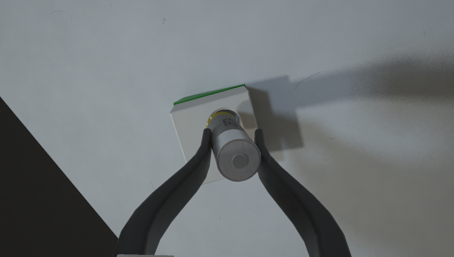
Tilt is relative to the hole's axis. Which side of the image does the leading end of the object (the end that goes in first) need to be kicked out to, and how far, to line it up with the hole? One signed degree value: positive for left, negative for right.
-5°
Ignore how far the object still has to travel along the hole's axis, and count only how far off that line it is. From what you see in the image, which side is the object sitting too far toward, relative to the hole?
The left
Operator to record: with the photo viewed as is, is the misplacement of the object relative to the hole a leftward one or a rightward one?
Leftward
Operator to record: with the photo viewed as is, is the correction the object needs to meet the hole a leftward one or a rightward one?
Rightward
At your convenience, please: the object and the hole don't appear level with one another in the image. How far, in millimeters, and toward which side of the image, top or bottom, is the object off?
Toward the top, 1.9 mm
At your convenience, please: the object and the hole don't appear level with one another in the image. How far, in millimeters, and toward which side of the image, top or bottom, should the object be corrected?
Toward the bottom, 1.9 mm
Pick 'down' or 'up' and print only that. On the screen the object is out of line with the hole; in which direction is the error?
up
